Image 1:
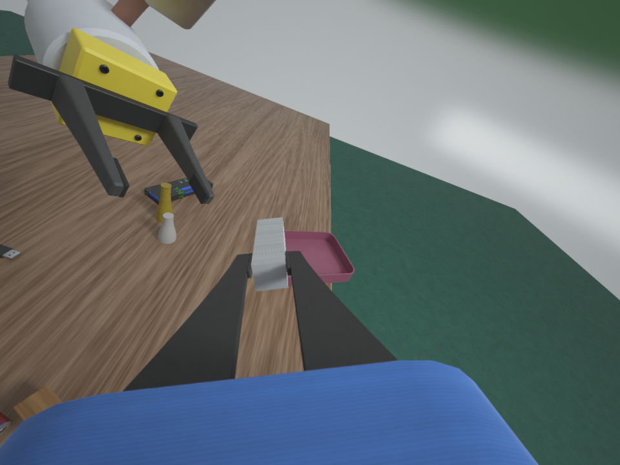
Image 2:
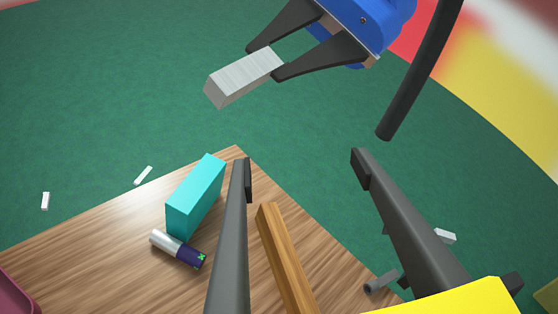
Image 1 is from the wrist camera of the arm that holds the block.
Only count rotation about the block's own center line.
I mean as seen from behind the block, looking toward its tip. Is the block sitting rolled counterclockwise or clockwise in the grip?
counterclockwise
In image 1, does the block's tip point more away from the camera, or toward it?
away
